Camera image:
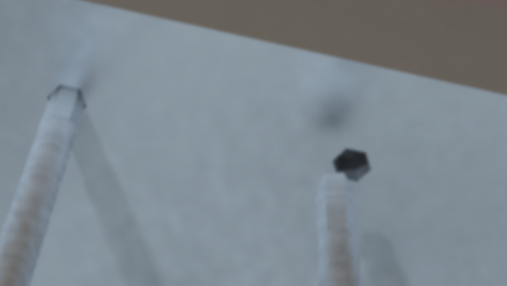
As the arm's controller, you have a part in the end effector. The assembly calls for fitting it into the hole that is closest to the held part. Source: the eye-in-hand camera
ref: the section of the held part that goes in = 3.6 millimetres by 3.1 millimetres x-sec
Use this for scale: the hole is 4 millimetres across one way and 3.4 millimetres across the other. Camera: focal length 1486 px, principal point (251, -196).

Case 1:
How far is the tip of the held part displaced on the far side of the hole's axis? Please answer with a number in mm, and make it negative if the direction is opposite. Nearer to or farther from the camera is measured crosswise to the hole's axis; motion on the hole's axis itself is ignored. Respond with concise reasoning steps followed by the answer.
Leading end at (334, 186), hole at (351, 165)
Gap along the axis ≈ 7.0 mm
Pushed straight in, it lands at (333, 149)
Its miss has a component of 16.4 px toward the camera
Scale that way ≈ 8.86 px/mm
Offset = 16.4 / 8.86 = 1.9 mm
Answer: -1.9
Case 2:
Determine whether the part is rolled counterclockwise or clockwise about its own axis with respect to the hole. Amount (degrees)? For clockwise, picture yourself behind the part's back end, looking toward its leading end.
16° counterclockwise
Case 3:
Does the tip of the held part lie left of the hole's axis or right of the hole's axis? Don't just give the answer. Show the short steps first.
Leading end at (334, 186), hole at (351, 165)
Gap along the axis ≈ 7.0 mm
Pushed straight in, it lands at (333, 149)
Its miss has a component of 17.4 px left
Scale that way ≈ 10.0 px/mm
Offset = 17.4 / 10.0 = 1.7 mm
Answer: Left
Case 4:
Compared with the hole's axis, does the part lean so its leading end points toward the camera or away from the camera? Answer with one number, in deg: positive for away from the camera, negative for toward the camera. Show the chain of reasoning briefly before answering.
Leading end at (334, 186)
10 mm back along its center line: (337, 245)
If it were straight, that would be at (336, 247)
The difference has a component of 1.9 px toward the camera
At about 9.77 px/mm, that's 1.9 / 9.77 = 0.2 mm
Its back end leans asin(0.2 / 10) = 1° that way, so its leading end points away from the camera
Answer: 1
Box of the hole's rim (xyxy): [333, 148, 370, 181]
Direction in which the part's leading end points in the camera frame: [0.02, -0.27, 0.96]
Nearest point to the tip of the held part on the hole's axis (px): (353, 203)
